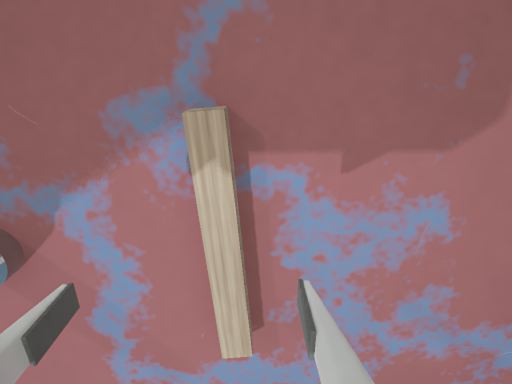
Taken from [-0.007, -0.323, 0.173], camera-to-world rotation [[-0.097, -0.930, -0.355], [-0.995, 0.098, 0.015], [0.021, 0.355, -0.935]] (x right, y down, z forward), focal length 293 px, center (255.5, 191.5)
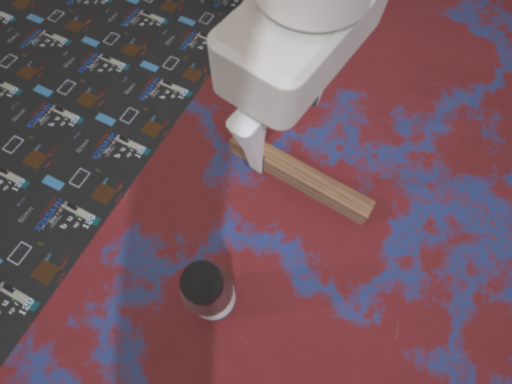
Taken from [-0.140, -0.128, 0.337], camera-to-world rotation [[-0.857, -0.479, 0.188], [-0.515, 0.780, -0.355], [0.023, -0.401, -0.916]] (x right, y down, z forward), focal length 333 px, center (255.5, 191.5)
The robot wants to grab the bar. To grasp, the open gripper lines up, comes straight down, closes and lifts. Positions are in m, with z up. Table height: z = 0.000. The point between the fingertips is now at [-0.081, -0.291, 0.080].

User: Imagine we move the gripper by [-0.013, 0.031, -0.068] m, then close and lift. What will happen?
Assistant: A finger hits the bar on the way in.

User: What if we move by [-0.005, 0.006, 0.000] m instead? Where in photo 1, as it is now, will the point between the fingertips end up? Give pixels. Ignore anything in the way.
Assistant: [174, 304]

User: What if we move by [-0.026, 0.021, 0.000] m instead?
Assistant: [148, 347]
